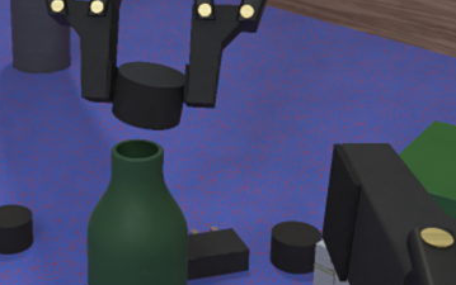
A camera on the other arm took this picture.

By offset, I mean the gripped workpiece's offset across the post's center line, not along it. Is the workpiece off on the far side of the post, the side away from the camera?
Yes

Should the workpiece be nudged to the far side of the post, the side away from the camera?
No

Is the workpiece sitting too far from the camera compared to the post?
Yes

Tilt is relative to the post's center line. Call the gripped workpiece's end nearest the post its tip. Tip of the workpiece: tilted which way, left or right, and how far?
9° to the left

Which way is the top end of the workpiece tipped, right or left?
It's tipped right.

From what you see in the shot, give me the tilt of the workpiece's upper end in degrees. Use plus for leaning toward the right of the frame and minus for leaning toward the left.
9°

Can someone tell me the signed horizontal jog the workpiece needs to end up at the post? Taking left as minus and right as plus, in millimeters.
-3.2 mm
